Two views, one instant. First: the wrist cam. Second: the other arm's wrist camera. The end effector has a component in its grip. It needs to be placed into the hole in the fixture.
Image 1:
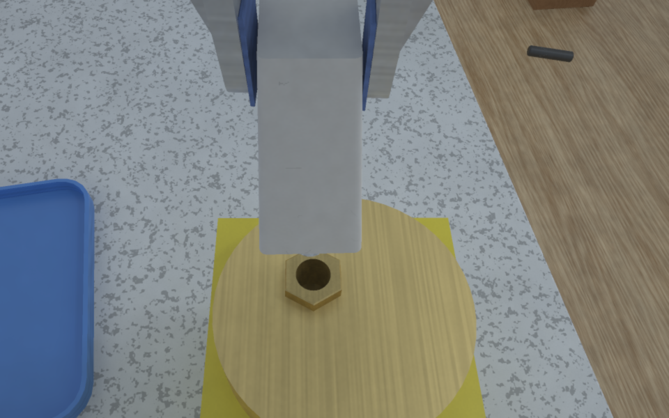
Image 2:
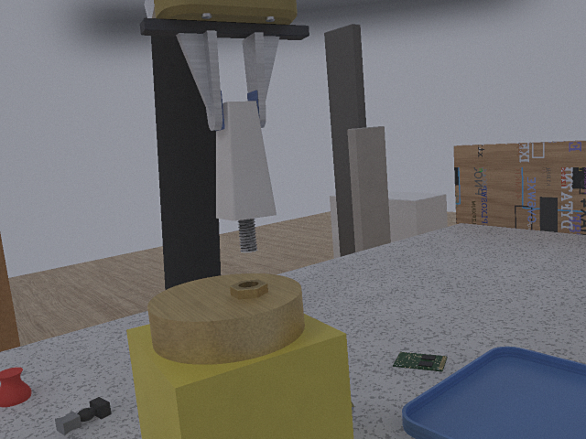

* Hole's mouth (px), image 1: (313, 274)
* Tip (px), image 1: (309, 242)
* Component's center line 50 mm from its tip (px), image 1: (309, 138)
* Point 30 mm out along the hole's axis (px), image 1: (316, 228)
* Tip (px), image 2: (248, 251)
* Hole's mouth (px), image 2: (248, 284)
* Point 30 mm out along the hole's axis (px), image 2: (243, 232)
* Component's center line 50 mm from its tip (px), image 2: (241, 161)
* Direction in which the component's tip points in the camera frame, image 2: [0.08, 0.99, 0.12]
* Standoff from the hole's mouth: 19 mm
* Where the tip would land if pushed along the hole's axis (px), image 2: (252, 284)
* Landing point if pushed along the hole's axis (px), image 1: (308, 270)
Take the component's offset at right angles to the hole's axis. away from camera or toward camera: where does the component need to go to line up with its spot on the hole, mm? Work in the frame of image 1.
toward camera, 1 mm
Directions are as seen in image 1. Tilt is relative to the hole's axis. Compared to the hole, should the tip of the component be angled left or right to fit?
Left.
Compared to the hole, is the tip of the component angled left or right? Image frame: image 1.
Right.
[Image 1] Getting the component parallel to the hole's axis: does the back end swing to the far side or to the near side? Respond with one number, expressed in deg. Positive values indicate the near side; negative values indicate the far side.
-2
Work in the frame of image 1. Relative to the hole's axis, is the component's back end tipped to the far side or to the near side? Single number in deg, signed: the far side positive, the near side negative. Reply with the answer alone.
-2
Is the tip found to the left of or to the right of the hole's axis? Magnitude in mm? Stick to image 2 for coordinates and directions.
Right, 2 mm
